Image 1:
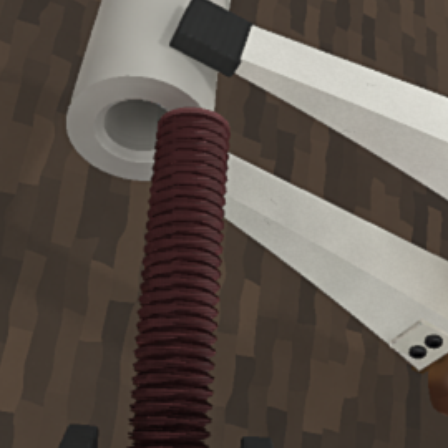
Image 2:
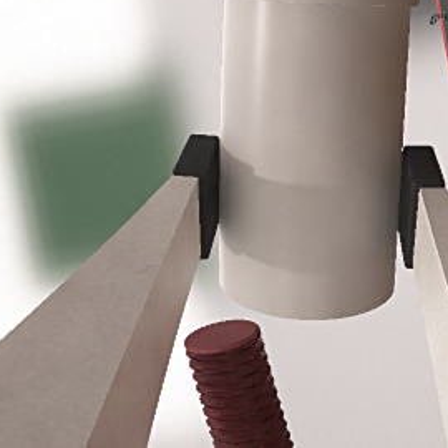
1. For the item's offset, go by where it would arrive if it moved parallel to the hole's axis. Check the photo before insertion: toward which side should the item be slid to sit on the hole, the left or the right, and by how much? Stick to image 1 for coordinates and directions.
The left, 12.2 mm
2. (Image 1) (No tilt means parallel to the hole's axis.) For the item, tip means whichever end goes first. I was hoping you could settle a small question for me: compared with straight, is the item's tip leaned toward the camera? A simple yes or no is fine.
Yes
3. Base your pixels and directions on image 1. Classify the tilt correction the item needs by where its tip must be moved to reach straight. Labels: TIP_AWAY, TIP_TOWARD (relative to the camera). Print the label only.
TIP_AWAY
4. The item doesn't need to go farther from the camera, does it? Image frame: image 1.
Yes, it does.
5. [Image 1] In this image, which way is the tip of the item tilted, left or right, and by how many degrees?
Left, 2 degrees
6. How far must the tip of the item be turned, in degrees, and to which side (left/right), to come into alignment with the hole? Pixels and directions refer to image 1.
2 degrees, right
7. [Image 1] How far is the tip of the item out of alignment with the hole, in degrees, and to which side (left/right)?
2 degrees, left
